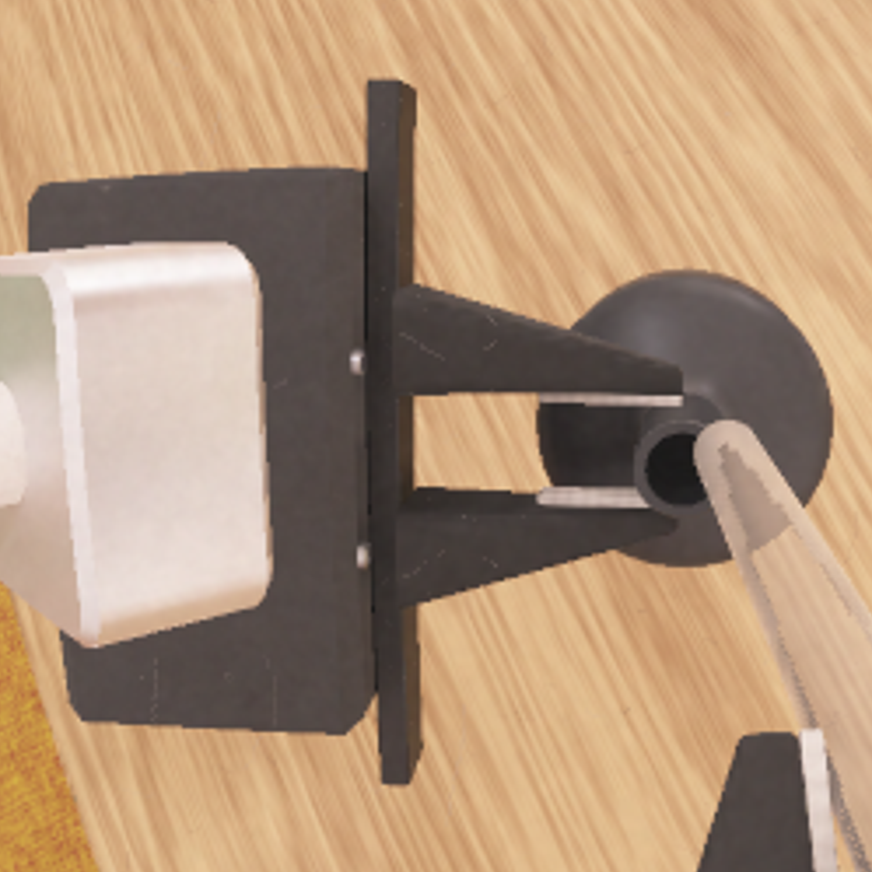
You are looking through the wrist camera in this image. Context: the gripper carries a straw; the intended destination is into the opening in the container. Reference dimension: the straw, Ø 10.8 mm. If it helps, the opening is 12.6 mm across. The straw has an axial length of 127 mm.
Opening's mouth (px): (682, 469)
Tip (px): (726, 452)
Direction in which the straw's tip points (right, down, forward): [-0.04, -0.36, 0.93]

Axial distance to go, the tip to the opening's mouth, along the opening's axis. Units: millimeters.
Unclear from nearly end-on: probably 0 to 12 mm. A look from the side would settle it.

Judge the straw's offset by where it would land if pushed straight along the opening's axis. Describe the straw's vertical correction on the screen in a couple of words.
Move it down

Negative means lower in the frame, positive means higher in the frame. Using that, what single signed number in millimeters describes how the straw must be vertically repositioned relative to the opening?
-4 mm

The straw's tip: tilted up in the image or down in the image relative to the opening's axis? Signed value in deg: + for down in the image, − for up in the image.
-2

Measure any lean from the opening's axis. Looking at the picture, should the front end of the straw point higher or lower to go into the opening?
lower

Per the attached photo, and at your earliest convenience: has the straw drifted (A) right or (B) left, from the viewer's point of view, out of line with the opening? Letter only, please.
A
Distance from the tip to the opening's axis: 8 mm
